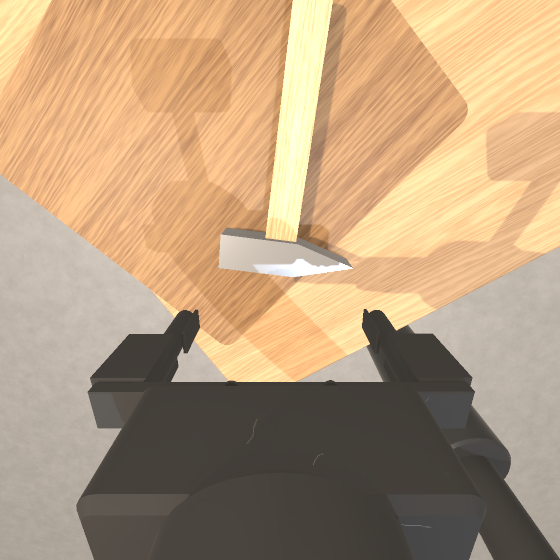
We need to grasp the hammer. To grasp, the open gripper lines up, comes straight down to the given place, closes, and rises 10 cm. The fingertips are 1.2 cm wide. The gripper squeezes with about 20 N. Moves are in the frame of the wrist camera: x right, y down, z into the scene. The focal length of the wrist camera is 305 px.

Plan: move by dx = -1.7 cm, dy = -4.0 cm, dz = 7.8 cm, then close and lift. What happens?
A finger hits the hammer on the way in.

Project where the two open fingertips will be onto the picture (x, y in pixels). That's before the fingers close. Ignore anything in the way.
(203, 258) and (315, 258)
